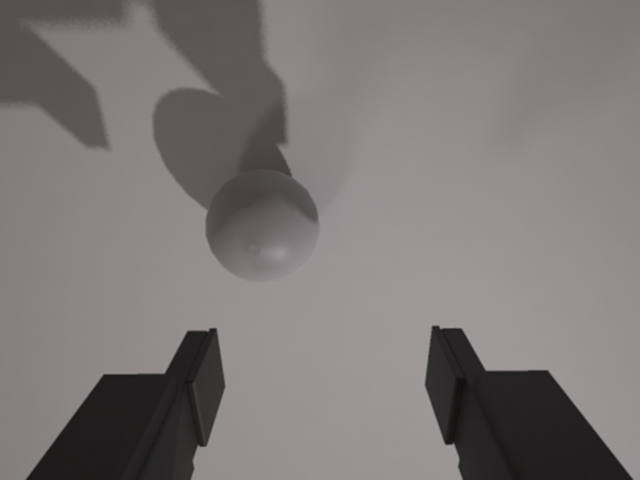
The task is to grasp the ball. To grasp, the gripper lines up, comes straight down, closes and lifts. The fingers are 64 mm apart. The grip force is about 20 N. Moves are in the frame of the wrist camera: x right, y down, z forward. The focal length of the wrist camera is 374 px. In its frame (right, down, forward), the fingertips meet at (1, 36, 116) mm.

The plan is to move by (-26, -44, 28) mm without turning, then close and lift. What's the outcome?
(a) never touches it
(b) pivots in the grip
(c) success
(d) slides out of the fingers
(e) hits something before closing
c

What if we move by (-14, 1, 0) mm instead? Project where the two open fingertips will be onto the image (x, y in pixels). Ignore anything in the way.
(176, 360) and (382, 359)

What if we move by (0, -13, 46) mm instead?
(249, 294) and (397, 293)

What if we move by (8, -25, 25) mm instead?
(259, 269) and (429, 267)
